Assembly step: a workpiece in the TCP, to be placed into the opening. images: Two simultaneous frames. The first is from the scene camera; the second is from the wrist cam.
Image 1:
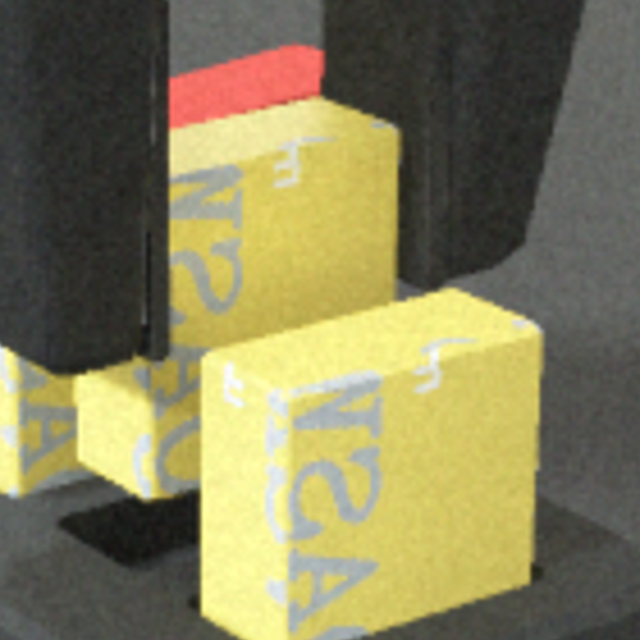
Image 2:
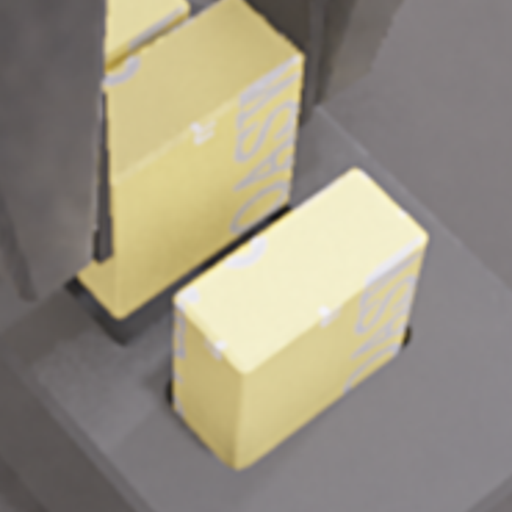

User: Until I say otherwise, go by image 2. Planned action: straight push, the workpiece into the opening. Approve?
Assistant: Yes. It's lined up and straight, so guide it straight in.
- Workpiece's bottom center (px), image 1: (234, 450)
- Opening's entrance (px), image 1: (225, 509)
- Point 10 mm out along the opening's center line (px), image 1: (226, 362)
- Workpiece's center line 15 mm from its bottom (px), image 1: (236, 225)
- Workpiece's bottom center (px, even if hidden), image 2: (174, 227)
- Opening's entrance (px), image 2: (180, 247)
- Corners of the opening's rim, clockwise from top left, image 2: (51, 272), (232, 148), (307, 223), (124, 353)
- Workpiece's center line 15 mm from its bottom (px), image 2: (175, 125)
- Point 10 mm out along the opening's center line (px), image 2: (181, 184)
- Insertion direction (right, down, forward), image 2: [-0.01, 0.48, 0.88]
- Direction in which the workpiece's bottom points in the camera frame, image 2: [-0.01, 0.49, 0.87]
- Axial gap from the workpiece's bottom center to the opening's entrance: 3.9 mm
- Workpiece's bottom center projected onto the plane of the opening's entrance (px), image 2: (174, 251)
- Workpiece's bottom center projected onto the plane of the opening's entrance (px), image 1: (234, 507)
